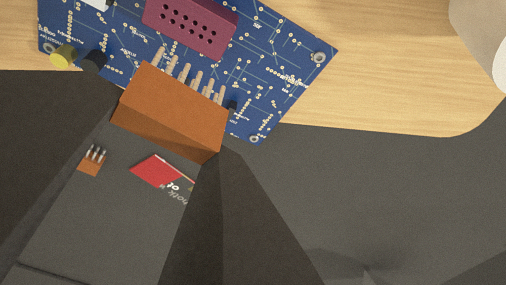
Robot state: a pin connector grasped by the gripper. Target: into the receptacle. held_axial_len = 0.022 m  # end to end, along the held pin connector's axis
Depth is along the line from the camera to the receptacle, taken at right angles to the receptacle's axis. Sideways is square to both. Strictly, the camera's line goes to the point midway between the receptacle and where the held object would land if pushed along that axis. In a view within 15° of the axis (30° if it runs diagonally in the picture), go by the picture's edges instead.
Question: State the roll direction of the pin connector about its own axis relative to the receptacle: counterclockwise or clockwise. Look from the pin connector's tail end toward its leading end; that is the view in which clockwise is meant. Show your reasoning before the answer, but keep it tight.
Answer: Across its leading end, its midline runs from (159, 53) to (219, 91)
Matched to the receptacle, that would run from (158, 57) to (222, 88)
So it's rolled about 9° clockwise
=> Clockwise
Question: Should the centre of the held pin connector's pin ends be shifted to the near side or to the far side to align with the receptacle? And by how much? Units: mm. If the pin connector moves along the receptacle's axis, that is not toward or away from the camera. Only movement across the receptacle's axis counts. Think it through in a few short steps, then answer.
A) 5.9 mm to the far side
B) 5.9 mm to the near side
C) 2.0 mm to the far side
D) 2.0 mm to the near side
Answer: Leading end at (191, 73), receptacle at (188, 25)
Gap along the axis ≈ 33.3 mm
Pushed straight in, it lands at (212, 21)
Its miss has a component of 16.0 px to the near side
Scale that way ≈ 2.72 px/mm
Offset = 16.0 / 2.72 = 5.9 mm
=> A
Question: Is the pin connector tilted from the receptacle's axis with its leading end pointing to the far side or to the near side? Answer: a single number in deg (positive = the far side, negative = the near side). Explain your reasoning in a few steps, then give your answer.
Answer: Leading end at (191, 73)
20 mm back along its center line: (167, 131)
If it were straight, that would be at (170, 124)
The difference has a component of 7.8 px to the far side
At about 3.29 px/mm, that's 7.8 / 3.29 = 2.4 mm
Its tail end leans asin(2.4 / 20) = 7° that way, so its leading end points to the near side
=> -7
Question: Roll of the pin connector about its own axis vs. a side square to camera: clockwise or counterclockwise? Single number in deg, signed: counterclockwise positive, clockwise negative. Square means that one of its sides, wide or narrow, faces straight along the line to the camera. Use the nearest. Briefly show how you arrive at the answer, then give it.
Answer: Across its leading end, its midline runs from (159, 53) to (219, 91)
Square to the camera, that would run from (157, 58) to (222, 87)
So it's rolled about 10° clockwise
=> -10
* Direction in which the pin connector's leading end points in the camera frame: [0.12, -0.78, 0.62]
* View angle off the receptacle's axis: 27°
